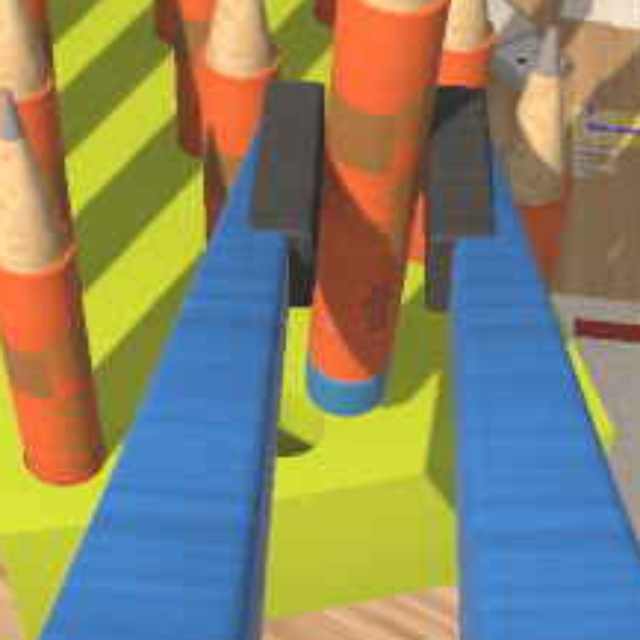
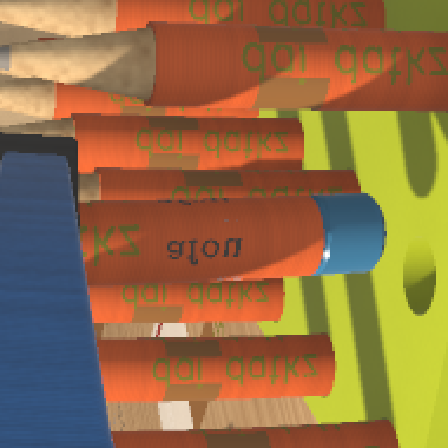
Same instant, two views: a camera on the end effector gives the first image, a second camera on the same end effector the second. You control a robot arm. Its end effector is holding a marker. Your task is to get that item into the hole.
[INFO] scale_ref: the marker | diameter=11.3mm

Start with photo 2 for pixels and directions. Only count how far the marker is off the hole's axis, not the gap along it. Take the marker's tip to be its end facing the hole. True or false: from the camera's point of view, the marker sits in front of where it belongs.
True
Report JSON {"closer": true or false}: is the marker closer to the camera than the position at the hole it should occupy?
{"closer": true}
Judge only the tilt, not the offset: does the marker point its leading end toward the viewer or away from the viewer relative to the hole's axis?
away
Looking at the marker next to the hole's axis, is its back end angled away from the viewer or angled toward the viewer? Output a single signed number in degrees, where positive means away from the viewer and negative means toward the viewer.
-6
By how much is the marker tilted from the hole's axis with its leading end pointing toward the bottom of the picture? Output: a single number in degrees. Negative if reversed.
-2
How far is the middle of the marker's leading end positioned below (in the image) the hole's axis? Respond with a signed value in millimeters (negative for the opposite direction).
-6.6
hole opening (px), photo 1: (283, 423)
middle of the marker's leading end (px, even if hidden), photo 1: (345, 385)
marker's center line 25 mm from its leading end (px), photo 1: (358, 282)
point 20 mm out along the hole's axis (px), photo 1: (284, 337)
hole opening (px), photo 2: (419, 275)
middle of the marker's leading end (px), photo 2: (370, 231)
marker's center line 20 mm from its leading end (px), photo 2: (239, 238)
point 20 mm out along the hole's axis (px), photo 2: (291, 279)
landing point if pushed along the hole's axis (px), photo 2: (433, 230)
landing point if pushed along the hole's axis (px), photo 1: (343, 426)
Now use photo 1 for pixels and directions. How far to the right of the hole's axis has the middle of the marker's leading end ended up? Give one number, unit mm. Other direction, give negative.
+8.4
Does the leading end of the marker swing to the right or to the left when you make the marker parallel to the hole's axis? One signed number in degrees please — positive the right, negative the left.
+2
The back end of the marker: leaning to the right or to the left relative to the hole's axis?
right
